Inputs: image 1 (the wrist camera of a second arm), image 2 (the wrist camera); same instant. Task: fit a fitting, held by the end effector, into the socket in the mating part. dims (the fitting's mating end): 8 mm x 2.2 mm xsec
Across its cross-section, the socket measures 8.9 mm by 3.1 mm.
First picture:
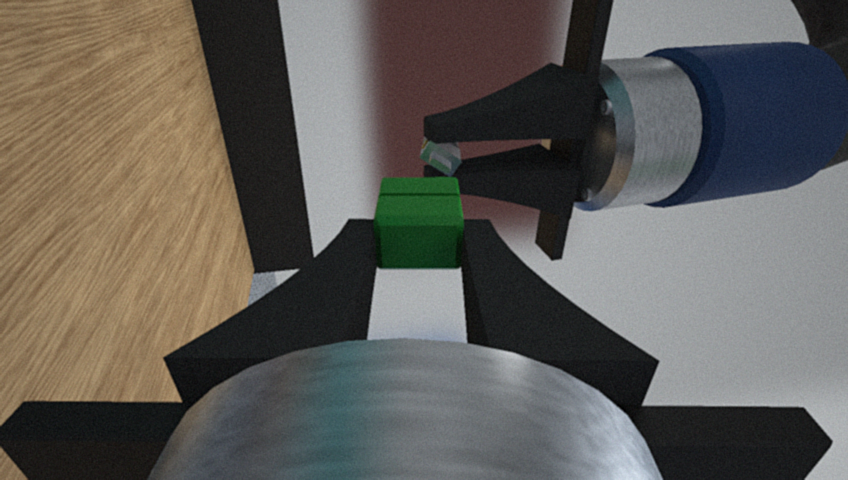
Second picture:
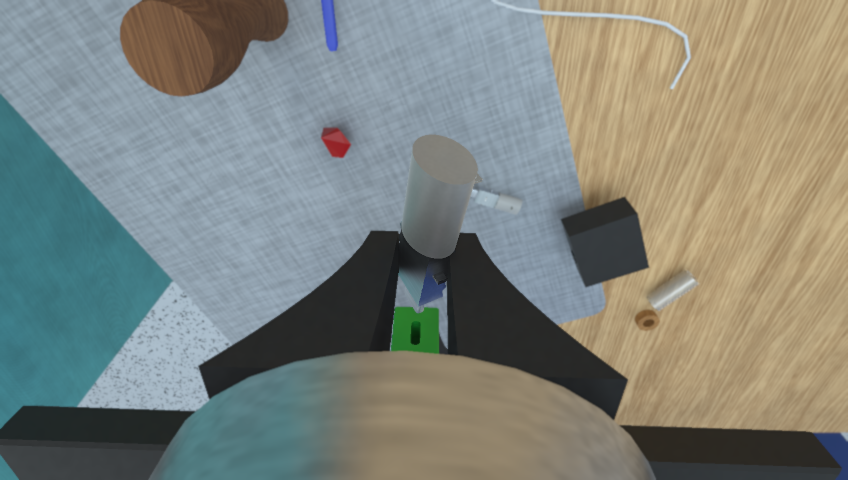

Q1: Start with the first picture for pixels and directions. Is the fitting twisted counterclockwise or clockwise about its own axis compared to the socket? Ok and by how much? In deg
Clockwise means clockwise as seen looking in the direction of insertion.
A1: 31.5° counterclockwise

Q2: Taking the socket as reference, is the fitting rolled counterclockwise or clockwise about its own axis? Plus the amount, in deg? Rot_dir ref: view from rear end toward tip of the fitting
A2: 31.5° counterclockwise

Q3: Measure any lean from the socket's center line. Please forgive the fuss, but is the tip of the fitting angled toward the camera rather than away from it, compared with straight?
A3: Yes

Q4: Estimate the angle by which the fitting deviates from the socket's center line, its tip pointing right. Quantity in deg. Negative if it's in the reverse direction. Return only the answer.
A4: -2.3

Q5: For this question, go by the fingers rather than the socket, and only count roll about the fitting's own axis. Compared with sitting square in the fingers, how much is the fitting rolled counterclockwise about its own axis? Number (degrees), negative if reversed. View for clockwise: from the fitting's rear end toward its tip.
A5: 31.3

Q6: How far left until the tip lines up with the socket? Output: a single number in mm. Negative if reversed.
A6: 6.7

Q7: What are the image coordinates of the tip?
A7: (440, 166)

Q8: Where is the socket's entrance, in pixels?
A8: (419, 201)

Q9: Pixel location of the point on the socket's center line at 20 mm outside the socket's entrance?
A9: (419, 173)

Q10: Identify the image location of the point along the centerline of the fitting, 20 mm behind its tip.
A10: (440, 152)

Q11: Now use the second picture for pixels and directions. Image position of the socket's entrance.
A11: (415, 332)

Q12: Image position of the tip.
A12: (413, 301)

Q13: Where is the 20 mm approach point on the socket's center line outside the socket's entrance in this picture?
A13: (415, 295)

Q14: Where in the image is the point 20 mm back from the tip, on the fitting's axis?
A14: (423, 255)

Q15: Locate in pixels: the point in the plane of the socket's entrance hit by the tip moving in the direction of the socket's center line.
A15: (414, 351)

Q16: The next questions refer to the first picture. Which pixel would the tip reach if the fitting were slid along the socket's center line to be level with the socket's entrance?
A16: (443, 201)

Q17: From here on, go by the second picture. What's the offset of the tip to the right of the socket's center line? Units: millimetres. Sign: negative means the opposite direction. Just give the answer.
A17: -0.4
